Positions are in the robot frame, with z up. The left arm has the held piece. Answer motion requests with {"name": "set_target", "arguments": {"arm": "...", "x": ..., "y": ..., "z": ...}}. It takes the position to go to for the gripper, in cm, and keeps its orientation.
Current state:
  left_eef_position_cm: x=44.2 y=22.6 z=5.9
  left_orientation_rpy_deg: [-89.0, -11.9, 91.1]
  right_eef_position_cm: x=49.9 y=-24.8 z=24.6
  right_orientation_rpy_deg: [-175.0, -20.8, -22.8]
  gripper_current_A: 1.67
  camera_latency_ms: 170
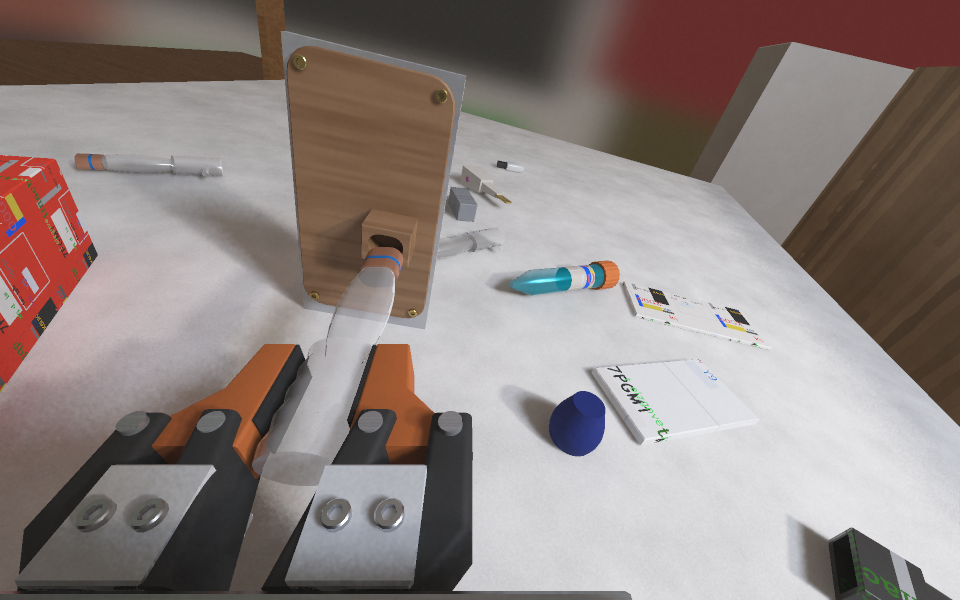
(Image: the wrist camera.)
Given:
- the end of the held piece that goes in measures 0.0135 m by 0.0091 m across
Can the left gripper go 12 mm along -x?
{"name": "set_target", "arguments": {"arm": "left", "x": 43.0, "y": 22.6, "z": 5.9}}
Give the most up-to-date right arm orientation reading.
[-175.0, -20.8, -22.8]
